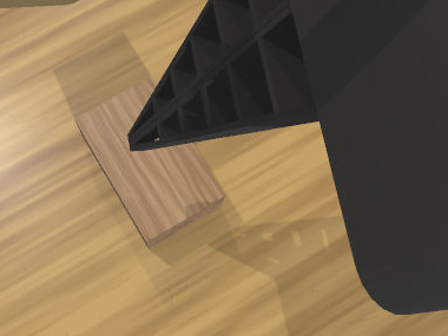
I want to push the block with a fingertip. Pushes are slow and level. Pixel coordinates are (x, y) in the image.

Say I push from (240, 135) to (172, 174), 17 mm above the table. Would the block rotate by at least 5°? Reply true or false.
true
